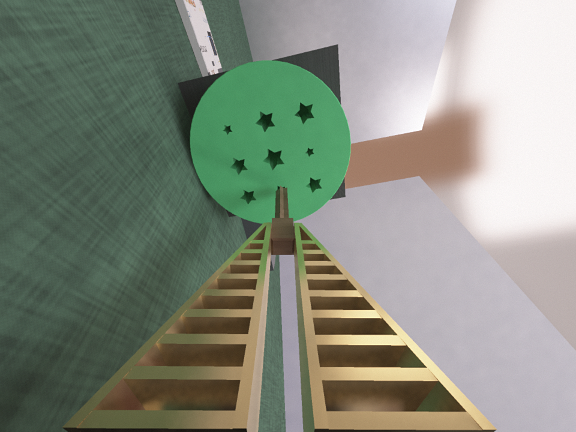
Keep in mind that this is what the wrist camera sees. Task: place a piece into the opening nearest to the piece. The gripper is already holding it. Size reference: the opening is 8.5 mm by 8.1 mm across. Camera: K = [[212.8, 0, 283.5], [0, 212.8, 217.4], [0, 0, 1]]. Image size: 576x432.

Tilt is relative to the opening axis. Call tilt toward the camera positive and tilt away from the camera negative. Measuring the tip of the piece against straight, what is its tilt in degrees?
+3.7°
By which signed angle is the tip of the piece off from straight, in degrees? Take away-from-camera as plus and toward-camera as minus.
-3.7°
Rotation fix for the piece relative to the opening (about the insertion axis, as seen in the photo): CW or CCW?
CCW
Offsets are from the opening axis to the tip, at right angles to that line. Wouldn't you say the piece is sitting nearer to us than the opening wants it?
Yes
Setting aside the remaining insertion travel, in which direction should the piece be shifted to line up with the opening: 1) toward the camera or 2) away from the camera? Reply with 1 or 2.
2
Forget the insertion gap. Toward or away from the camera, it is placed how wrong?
Too much toward the camera
